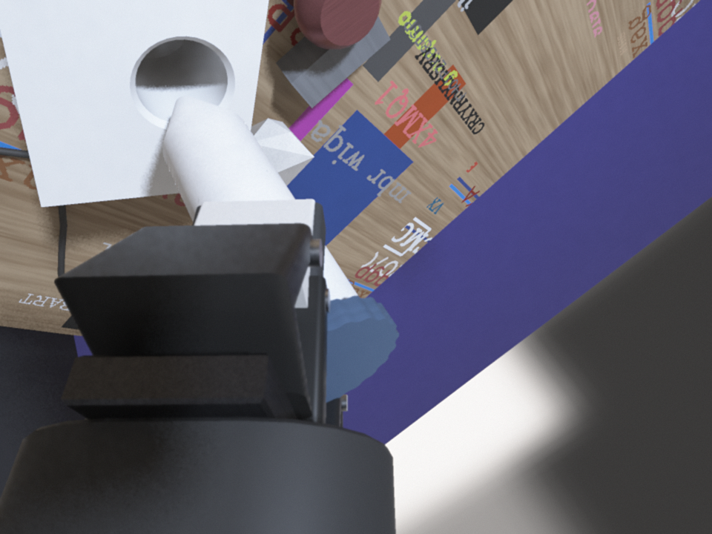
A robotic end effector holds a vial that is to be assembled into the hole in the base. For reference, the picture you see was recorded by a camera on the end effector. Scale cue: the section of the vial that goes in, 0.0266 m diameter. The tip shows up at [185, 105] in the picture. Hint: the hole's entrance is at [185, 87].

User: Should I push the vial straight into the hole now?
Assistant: Not yet. Shift the vial 0.003 m to the right and 0.003 m nearer to the camera. Then guide it straight in.

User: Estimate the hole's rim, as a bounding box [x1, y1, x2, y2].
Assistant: [136, 42, 229, 126]

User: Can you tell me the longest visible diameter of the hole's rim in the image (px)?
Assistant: 93

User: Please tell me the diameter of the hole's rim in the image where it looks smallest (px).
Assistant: 83

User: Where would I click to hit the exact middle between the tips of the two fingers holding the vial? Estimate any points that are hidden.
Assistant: [278, 266]

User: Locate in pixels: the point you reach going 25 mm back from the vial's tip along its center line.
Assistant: [209, 148]

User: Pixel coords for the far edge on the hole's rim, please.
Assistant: [202, 122]

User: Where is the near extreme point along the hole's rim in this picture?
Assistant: [164, 46]

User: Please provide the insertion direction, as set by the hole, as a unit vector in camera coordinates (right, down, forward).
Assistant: [-0.46, -0.72, 0.52]

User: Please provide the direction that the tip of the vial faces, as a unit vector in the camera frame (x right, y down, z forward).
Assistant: [-0.48, -0.70, 0.53]

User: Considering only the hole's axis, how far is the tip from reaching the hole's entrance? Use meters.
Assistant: 0.005 m

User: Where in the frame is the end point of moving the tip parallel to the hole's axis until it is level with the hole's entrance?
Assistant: [181, 96]
